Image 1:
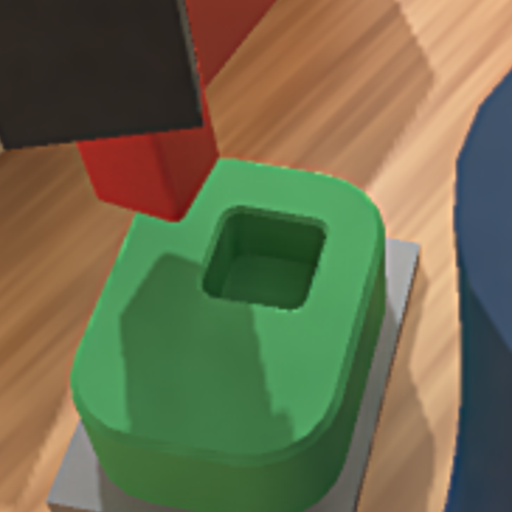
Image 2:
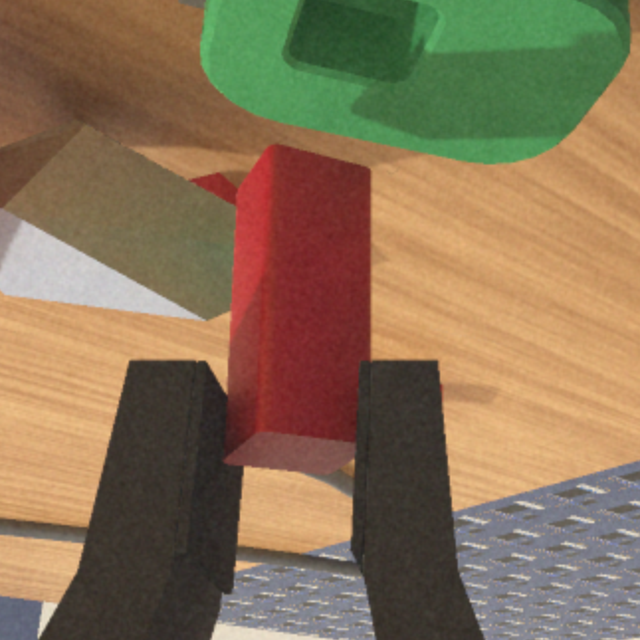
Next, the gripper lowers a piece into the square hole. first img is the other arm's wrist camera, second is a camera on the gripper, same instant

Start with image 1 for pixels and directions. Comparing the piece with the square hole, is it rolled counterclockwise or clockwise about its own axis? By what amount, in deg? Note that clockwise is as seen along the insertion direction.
Clockwise, 9 degrees
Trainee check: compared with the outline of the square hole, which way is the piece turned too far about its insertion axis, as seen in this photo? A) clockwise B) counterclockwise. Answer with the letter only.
A
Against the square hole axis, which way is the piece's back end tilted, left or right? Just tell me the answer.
Left
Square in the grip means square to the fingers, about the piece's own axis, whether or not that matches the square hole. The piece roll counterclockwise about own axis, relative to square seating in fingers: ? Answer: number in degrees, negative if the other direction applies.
-30
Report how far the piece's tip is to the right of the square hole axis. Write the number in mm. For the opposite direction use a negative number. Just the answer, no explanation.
-10.5
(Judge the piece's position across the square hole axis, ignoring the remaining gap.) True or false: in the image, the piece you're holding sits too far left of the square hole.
True
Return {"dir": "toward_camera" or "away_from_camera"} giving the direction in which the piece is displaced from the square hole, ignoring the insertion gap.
{"dir": "away_from_camera"}
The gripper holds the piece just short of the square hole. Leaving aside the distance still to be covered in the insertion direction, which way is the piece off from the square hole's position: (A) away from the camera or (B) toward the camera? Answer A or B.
A
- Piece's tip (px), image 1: x=158, y=174
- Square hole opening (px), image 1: x=264, y=257
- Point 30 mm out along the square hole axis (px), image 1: x=239, y=91
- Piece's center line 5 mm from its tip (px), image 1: x=150, y=148
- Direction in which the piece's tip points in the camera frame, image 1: [-0.01, 0.57, 0.82]
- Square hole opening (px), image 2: x=362, y=39
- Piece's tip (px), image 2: x=303, y=181
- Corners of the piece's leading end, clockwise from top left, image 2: x=270, y=141, x=375, y=168, x=332, y=216, x=234, y=193
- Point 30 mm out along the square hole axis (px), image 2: x=348, y=302
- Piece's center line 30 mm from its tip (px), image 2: x=296, y=447
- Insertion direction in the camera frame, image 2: [0.00, -0.92, 0.40]
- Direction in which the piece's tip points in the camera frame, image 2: [-0.03, -0.93, 0.37]
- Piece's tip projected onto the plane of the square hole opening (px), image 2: x=309, y=105
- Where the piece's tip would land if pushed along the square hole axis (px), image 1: x=170, y=224
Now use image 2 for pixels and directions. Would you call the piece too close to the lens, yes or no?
No
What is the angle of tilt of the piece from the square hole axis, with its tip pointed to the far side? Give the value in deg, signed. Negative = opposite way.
-1
